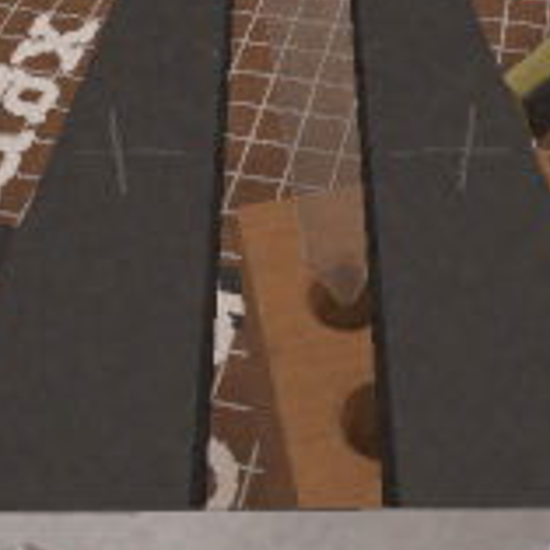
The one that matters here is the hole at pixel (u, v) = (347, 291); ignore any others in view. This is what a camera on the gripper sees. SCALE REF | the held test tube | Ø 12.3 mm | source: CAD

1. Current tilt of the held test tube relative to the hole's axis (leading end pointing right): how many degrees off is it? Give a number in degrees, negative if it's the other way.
4
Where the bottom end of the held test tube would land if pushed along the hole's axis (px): (348, 341)
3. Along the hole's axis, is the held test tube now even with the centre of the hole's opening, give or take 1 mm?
No
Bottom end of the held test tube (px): (347, 296)
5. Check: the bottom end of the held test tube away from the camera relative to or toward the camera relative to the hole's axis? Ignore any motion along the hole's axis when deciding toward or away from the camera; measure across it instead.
Toward
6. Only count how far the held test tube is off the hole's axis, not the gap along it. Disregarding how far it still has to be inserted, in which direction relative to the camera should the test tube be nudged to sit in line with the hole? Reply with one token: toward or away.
away
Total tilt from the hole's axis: 4°
